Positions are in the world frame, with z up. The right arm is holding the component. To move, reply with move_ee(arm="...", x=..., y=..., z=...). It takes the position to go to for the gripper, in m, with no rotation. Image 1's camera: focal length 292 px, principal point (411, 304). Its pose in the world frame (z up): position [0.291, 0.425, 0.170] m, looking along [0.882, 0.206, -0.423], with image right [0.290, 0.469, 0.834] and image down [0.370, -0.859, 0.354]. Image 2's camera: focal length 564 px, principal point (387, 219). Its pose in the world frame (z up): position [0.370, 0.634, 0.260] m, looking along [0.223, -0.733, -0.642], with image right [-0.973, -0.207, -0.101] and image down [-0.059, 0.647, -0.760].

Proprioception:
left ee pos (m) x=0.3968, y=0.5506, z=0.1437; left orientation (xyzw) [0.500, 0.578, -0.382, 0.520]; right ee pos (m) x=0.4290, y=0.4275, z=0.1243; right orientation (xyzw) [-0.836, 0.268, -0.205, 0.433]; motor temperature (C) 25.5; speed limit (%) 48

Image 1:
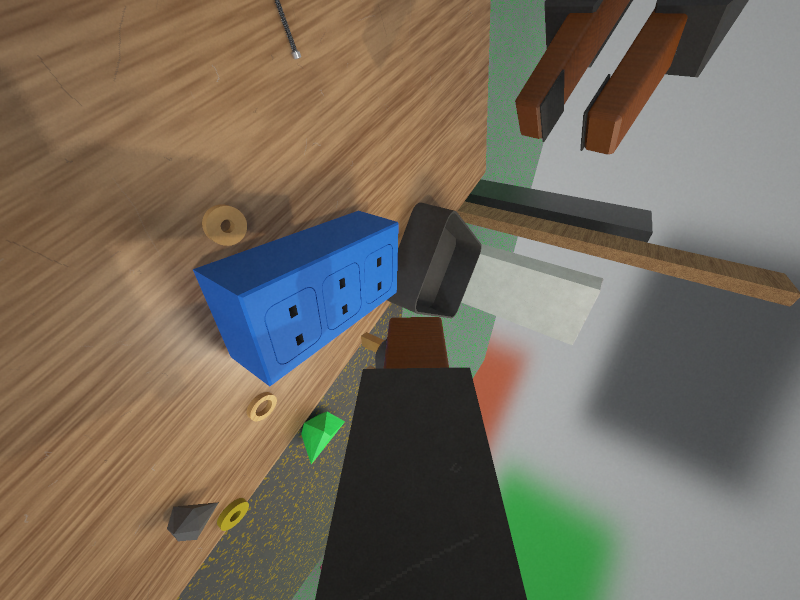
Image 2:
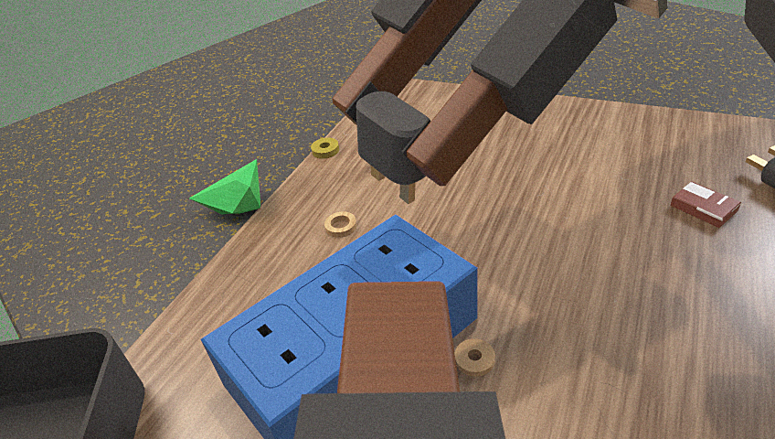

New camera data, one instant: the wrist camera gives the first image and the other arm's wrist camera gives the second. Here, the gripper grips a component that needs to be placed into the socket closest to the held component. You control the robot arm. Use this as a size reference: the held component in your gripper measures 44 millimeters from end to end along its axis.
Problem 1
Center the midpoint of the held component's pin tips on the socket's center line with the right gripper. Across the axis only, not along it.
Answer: move_ee(arm="right", x=0.4318, y=0.4228, z=0.1243)
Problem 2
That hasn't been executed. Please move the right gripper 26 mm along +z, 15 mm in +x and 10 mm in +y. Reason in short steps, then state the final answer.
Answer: Now at x=0.4290, y=0.4275, z=0.1243
Move by x=0.0150, y=0.0100, z=0.0260
x: 0.4290 + 0.0150 = 0.4440
y: 0.4275 + 0.0100 = 0.4375
z: 0.1243 + 0.0260 = 0.1503
Answer: move_ee(arm="right", x=0.4440, y=0.4375, z=0.1503)
